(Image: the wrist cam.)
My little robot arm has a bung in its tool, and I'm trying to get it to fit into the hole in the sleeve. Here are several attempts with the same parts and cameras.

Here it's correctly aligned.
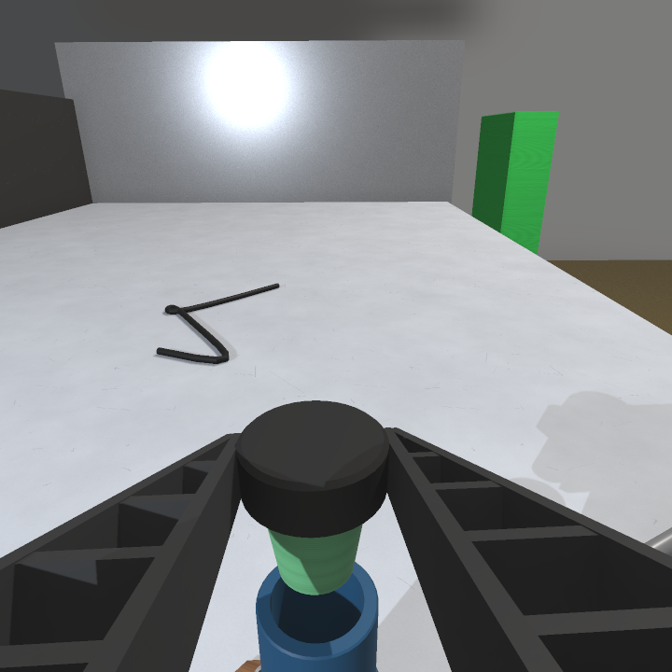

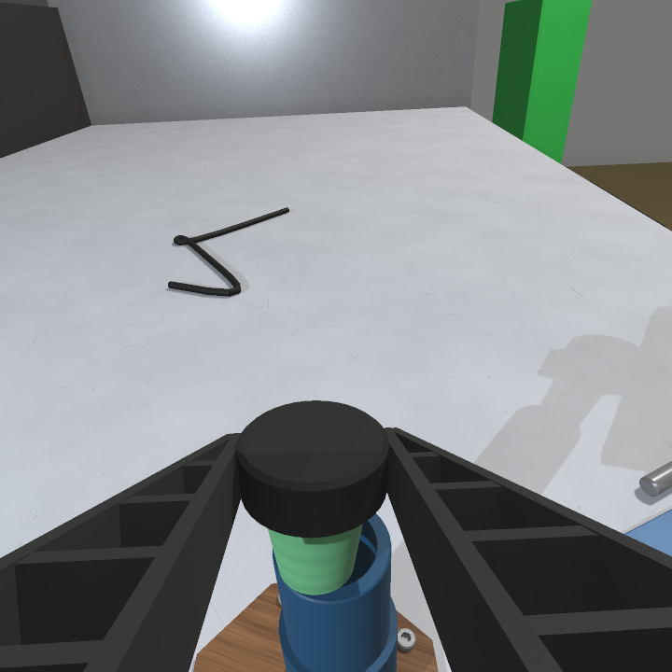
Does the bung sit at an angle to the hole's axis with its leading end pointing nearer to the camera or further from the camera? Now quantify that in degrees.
Nearer, 9°
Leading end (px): (316, 562)
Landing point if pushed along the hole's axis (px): (317, 571)
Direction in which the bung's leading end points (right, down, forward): [0.00, 0.93, 0.38]

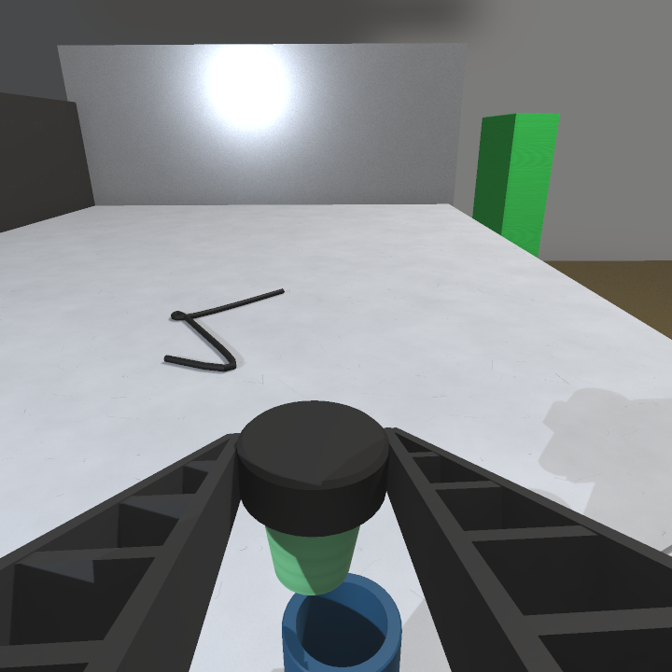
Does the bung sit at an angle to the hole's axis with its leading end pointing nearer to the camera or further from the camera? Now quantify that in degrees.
Nearer, 1°
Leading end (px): (312, 562)
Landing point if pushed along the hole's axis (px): (314, 620)
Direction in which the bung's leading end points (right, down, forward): [-0.03, 0.93, 0.37]
